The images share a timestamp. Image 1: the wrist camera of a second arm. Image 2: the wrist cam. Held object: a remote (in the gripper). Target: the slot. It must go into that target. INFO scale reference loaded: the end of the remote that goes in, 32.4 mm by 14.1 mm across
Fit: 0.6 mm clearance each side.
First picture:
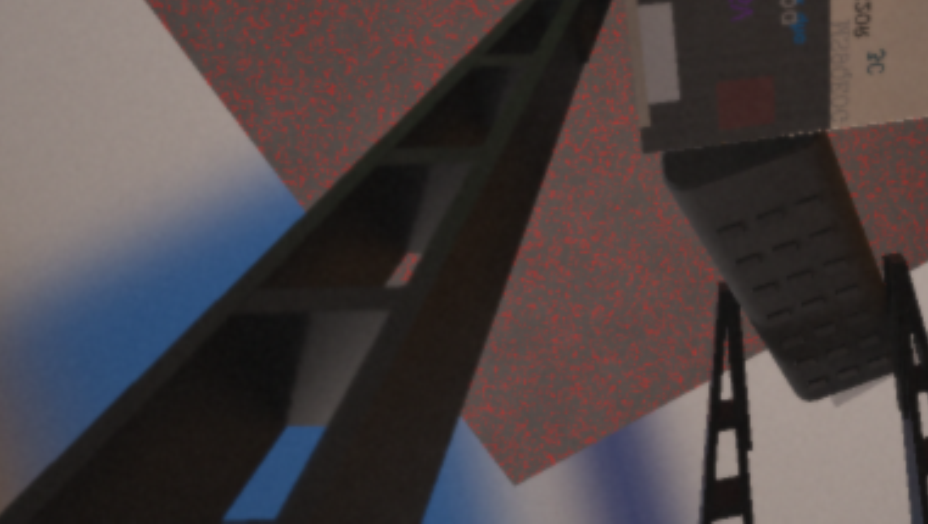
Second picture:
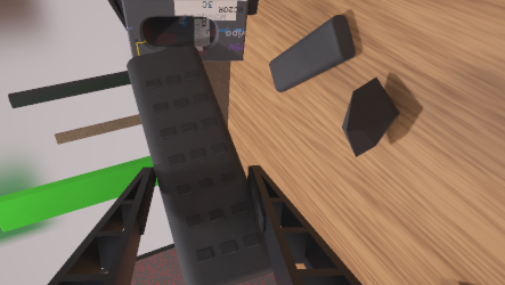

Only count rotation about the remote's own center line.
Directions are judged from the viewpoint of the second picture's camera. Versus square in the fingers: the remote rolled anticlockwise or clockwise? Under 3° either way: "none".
none
